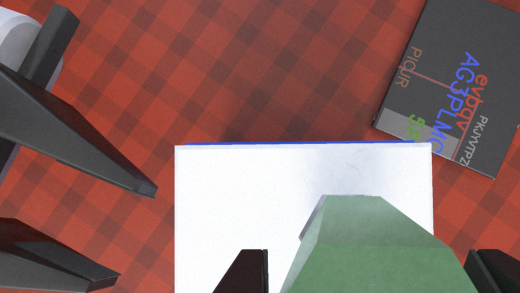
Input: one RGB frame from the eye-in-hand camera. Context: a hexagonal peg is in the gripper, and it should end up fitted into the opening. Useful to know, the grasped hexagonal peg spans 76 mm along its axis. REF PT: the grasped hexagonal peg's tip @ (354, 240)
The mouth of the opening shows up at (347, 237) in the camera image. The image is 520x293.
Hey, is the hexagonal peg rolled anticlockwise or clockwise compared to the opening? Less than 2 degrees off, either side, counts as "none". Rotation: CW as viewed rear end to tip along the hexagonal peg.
none

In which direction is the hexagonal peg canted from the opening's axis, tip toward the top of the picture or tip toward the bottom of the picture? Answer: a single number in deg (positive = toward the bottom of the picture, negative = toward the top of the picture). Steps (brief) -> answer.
Tip at (354, 240)
30 mm back along its center line: (359, 264)
If it were straight, that would be at (376, 266)
The difference has a component of 0.8 px toward the top of the picture
At about 4.32 px/mm, that's 0.8 / 4.32 = 0.2 mm
Its rear end leans asin(0.2 / 30) = 0° that way
Answer: 0

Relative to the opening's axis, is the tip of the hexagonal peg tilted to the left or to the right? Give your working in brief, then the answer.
Tip at (354, 240)
30 mm back along its center line: (359, 264)
If it were straight, that would be at (376, 266)
The difference has a component of 16.8 px to the left
At about 4.33 px/mm, that's 16.8 / 4.33 = 3.9 mm
Its rear end leans asin(3.9 / 30) = 7° that way, so its tip points to the right
Answer: right

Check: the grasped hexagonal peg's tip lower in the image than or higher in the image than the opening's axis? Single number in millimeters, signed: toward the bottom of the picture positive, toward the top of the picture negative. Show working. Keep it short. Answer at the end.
Tip at (354, 240), opening at (347, 237)
Gap along the axis ≈ 8.5 mm
Pushed straight in, it lands at (349, 235)
Its miss has a component of 2.1 px toward the top of the picture
Scale that way ≈ 3.06 px/mm
Offset = 2.1 / 3.06 = 0.7 mm
Answer: -0.7

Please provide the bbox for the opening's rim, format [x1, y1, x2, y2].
[301, 194, 394, 280]

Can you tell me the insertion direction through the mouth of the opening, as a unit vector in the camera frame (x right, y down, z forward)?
[0.06, 0.04, 1.00]

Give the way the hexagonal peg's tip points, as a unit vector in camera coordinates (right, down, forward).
[0.18, 0.04, 0.98]

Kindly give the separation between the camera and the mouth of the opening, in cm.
13.8 cm
